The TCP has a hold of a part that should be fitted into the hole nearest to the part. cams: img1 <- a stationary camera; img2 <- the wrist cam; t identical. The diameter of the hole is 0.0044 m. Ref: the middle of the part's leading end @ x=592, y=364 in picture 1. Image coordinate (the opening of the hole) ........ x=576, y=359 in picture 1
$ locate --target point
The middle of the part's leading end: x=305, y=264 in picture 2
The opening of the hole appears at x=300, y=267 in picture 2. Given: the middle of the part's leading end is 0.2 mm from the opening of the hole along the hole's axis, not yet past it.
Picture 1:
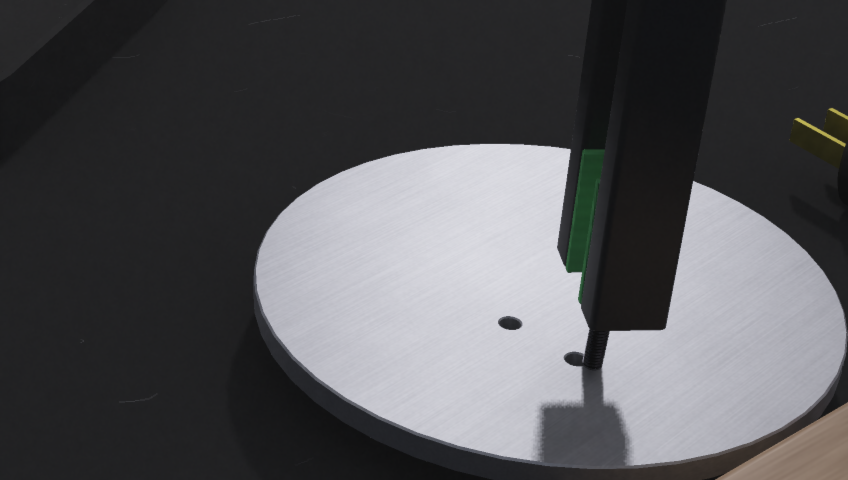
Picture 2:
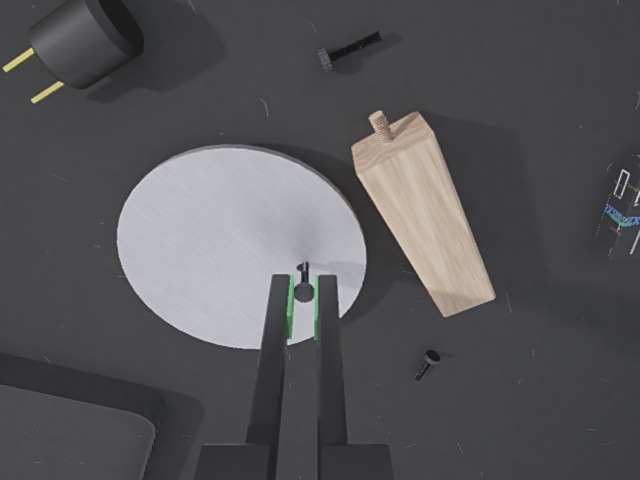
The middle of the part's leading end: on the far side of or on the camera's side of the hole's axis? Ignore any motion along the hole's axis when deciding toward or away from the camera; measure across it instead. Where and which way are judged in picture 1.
camera's side
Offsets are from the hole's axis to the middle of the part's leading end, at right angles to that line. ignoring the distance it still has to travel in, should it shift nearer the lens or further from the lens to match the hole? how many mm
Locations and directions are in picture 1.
further from the lens, 1.5 mm
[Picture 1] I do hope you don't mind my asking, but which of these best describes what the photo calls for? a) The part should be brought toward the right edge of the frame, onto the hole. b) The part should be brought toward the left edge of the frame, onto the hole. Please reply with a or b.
b
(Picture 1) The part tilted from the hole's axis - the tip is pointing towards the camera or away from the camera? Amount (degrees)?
towards, 0.5°
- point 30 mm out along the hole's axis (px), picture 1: x=597, y=225
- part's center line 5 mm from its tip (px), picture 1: x=596, y=343
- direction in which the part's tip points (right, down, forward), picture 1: [-0.12, 0.85, 0.51]
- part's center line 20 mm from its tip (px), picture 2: x=304, y=289
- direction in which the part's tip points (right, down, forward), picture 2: [-0.01, -0.52, 0.86]
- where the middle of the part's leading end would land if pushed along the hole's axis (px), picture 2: x=305, y=264
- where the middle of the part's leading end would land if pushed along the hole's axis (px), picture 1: x=591, y=365
